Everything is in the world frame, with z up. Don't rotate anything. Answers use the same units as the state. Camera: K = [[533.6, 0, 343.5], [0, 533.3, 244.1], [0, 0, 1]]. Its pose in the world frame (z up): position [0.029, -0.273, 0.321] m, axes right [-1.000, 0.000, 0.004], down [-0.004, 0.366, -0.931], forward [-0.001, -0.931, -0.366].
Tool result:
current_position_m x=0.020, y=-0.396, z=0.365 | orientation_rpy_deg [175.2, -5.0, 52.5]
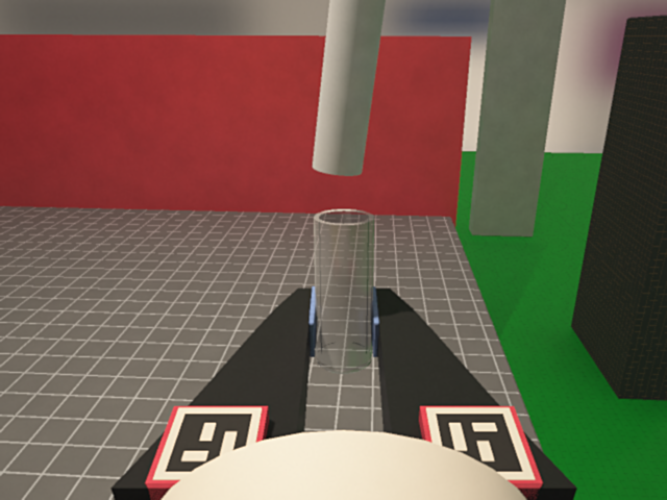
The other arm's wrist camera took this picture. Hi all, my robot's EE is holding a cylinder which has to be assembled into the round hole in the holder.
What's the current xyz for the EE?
x=0.020, y=-0.396, z=0.365
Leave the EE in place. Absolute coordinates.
x=0.020, y=-0.396, z=0.365
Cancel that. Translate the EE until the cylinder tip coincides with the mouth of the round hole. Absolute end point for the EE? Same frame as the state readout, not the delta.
x=0.018, y=-0.396, z=0.353
